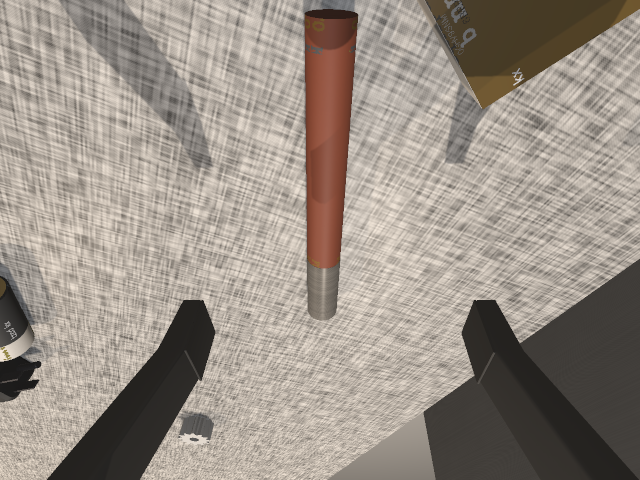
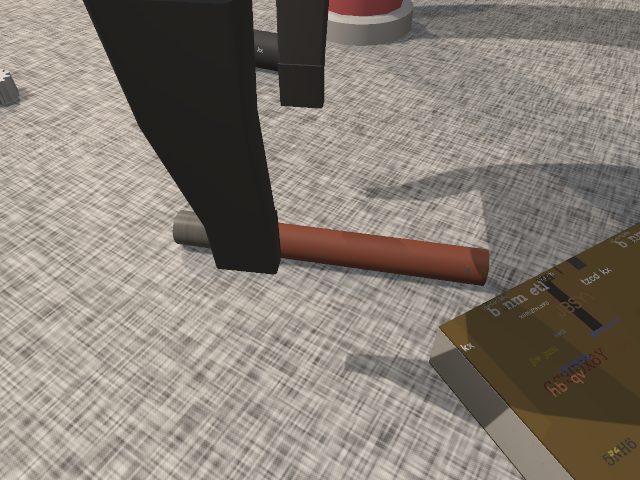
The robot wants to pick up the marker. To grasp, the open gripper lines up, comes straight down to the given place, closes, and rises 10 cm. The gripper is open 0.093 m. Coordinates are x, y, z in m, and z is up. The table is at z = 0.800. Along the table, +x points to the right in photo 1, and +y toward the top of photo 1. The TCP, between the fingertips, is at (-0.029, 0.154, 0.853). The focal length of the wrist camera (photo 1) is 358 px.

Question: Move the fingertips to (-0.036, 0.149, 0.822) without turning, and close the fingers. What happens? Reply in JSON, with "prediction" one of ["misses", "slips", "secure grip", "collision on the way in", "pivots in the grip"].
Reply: {"prediction": "misses"}

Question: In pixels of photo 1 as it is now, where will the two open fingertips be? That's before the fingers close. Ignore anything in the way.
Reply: (214, 264) and (427, 263)

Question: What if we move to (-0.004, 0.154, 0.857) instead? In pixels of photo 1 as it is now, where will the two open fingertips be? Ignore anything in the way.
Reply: (276, 327) and (542, 328)

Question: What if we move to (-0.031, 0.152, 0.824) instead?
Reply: (222, 264) and (441, 263)

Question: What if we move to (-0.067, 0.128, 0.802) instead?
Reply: (173, 264) and (351, 264)
